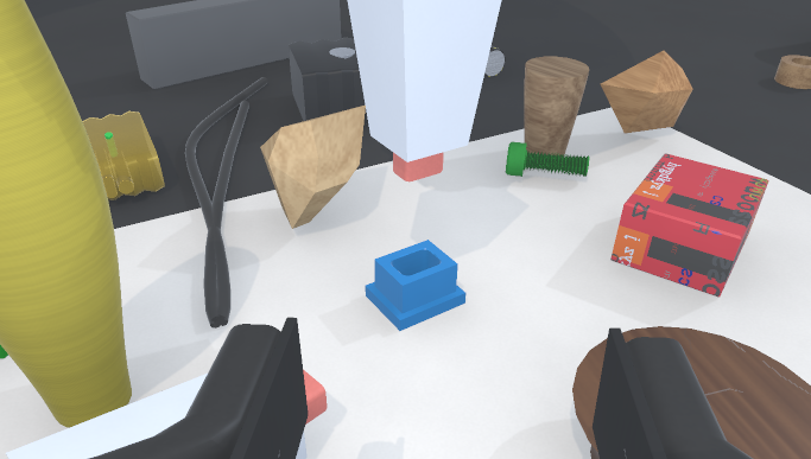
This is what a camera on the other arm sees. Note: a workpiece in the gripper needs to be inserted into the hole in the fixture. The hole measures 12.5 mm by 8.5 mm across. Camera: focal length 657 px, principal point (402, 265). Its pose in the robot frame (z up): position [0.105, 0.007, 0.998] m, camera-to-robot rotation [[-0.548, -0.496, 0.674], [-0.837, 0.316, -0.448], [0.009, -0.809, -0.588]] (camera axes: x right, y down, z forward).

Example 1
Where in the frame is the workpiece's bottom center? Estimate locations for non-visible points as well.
(417, 171)

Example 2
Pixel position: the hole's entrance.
(416, 261)

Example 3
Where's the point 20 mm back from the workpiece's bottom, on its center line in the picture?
(419, 95)

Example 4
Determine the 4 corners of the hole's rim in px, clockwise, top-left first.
(388, 261), (425, 247), (443, 262), (405, 276)

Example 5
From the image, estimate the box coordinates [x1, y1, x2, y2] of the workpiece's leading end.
[391, 160, 443, 182]

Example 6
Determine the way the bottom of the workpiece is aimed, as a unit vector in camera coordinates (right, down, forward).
[-0.01, 0.81, 0.58]

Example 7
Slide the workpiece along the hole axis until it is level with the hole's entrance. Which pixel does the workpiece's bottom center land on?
(415, 256)

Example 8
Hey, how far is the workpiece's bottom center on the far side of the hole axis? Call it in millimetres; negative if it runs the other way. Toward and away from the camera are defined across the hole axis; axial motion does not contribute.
2

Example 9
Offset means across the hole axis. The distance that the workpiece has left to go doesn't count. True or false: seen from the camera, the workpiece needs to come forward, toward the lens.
True

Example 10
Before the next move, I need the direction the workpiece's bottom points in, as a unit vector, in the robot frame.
[0.00, 0.00, -1.00]

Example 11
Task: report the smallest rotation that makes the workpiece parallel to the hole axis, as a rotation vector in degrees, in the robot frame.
[0, 0, 0]

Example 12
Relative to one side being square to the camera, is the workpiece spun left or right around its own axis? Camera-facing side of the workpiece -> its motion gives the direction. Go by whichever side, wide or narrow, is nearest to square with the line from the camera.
Right

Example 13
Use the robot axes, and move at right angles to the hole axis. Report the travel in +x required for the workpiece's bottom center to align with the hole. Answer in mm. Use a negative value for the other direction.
-2

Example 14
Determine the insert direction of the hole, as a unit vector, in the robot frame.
[0.00, 0.00, -1.00]

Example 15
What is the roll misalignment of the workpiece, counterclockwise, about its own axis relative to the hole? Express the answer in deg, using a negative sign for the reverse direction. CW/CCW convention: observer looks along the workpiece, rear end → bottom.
-1.0
